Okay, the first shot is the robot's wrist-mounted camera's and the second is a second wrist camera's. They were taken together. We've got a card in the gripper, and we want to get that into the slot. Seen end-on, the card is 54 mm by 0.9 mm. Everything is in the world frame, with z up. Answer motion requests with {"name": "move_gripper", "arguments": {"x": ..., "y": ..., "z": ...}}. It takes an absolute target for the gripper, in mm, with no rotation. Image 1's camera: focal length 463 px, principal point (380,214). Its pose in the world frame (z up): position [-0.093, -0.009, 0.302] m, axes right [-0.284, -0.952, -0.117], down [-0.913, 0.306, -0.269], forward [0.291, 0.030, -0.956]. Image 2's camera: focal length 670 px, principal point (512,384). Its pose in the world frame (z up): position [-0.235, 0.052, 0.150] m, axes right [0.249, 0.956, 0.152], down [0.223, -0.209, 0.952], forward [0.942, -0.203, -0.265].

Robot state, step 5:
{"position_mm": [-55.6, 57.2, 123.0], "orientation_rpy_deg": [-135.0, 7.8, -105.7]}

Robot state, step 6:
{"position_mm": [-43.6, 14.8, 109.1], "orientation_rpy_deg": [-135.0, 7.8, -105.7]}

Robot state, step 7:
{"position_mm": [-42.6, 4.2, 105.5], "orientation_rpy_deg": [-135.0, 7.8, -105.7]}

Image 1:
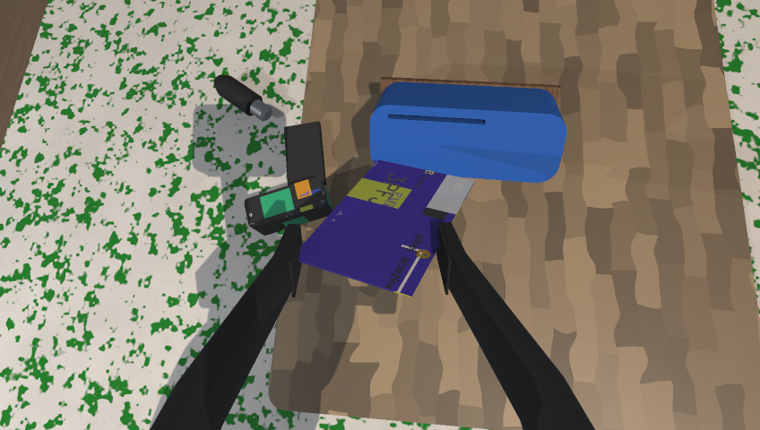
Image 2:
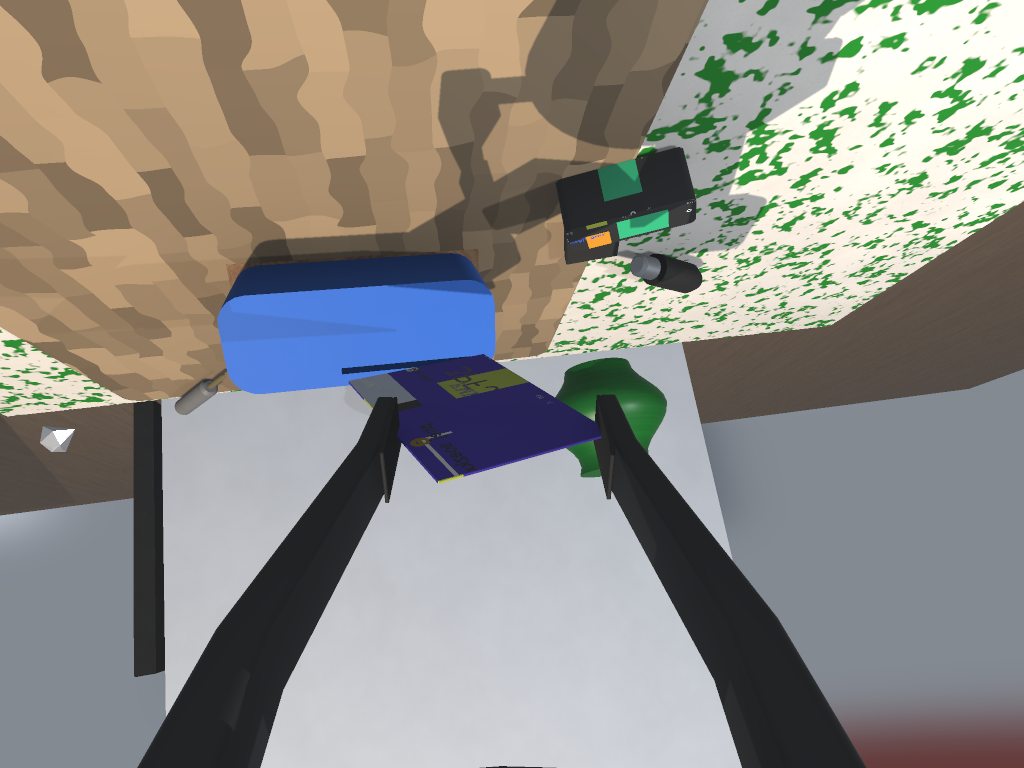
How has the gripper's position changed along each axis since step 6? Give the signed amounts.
[1.0, -10.6, -3.6]

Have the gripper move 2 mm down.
{"name": "move_gripper", "arguments": {"x": -42.6, "y": 4.2, "z": 103.5}}

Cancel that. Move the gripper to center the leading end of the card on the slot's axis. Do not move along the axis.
{"name": "move_gripper", "arguments": {"x": -34.7, "y": -1.8, "z": 116.3}}
